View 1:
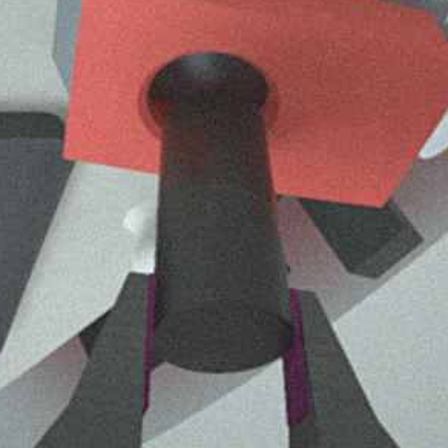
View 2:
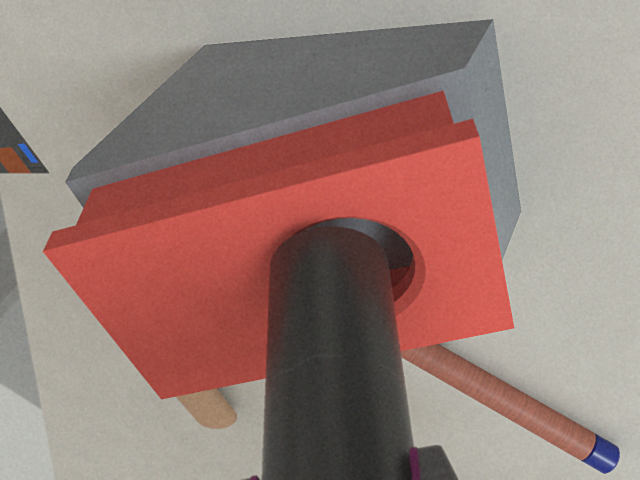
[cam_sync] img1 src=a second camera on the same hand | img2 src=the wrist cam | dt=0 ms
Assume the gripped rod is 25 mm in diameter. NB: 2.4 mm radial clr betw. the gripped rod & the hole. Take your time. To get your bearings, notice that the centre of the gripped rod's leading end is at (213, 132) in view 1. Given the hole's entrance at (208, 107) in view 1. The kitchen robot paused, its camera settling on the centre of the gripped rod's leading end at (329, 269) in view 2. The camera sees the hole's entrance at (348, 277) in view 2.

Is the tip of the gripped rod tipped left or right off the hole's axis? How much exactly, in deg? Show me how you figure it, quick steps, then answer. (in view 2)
Tip at (329, 269)
30 mm back along its center line: (335, 393)
If it were straight, that would be at (330, 385)
The difference has a component of 4.0 px right
At about 5.66 px/mm, that's 4.0 / 5.66 = 0.7 mm
Its rear end leans asin(0.7 / 30) = 1° that way, so its tip points left
Answer: left, 1°
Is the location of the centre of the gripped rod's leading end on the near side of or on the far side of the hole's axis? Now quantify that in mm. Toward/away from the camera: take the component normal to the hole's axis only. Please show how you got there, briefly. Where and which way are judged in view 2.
View 2: tip at (329, 269), hole at (348, 277)
View 1: tip at (213, 132), hole at (208, 107)
Let g be the gap along the axis, d the offset away from view 2's camera, and s the offset to the right in view 2
s ≈ -4.0 mm
In view 2 it looks -1.9 mm out along the axis: 0.69 g + 0.72 d + 0.01 s = -1.9
In view 1 it looks 6.2 mm out along the axis: 0.67 g - 0.64 d - 0.37 s = 6.2
Solving: g = 2.4 mm, d = -4.9 mm
Answer: near side, 4.9 mm
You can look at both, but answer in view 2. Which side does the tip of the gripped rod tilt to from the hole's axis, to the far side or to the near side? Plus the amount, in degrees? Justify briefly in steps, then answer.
If it were straight, the gripped rod would be seen about 43° from end-on
It's seen about 48° from end-on
Its rear end leans 48 - 43 = 5° to the far side, so its tip points to the near side
Answer: near side, 5°
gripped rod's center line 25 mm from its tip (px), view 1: (217, 210)
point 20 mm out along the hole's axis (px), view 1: (209, 170)
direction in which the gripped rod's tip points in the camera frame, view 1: [-0.02, -0.58, 0.81]
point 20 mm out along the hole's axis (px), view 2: (351, 348)
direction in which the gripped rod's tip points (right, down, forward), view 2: [-0.03, -0.71, 0.71]
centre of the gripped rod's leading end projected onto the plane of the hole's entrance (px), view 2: (328, 261)
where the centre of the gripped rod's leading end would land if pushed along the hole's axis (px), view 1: (213, 125)
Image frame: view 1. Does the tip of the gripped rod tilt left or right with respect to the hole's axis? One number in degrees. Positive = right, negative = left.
-1
